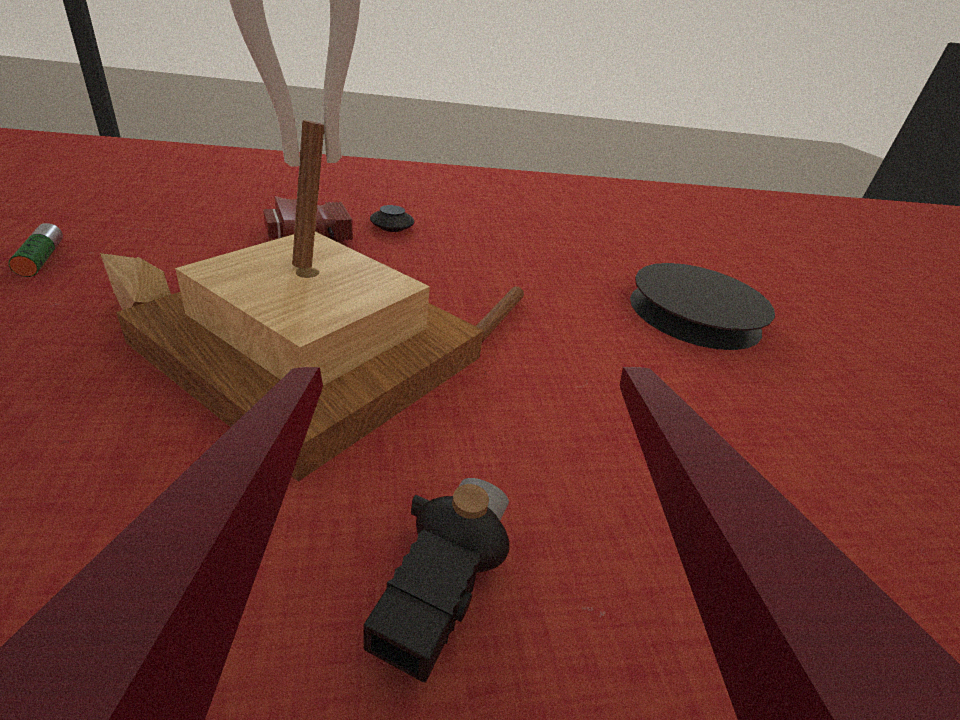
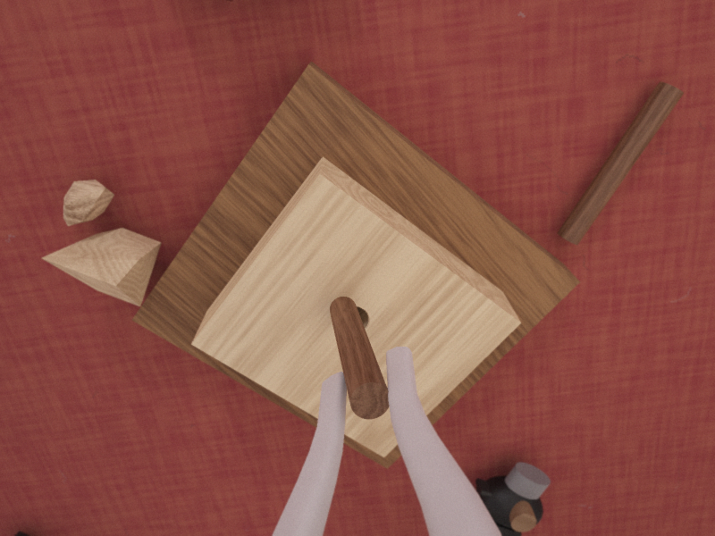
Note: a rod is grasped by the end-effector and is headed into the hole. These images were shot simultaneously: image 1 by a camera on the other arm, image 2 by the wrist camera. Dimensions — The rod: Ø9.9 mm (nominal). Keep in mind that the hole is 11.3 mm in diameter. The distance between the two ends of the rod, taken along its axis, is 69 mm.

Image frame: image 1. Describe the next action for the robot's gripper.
Tilt the rod's tail end 8° left and 8° to the near side, pivoting on its tip. Move the rod 2.4 mm right and 6.1 mm to the near side. Then push it straight in.
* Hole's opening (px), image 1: (307, 272)
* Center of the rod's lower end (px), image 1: (302, 265)
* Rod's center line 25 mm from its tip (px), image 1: (305, 217)
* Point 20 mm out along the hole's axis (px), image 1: (304, 235)
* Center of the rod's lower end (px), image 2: (343, 309)
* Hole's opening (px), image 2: (353, 320)
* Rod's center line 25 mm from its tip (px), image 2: (350, 334)
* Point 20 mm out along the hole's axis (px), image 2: (354, 349)
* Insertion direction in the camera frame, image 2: [-0.02, -0.41, 0.91]
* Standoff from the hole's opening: 1.1 mm
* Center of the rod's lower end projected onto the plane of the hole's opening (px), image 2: (343, 307)
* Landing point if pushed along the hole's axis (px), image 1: (302, 267)
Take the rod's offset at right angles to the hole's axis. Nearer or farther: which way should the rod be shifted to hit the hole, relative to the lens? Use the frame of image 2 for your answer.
Farther
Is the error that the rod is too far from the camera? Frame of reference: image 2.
No
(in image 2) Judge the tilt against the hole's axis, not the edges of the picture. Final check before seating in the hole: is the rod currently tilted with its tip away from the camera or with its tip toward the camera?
It is tilted with its tip 10° away from the camera.
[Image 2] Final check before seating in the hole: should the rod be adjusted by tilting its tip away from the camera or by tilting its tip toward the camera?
It should be adjusted by tilting its tip 10° toward the camera.
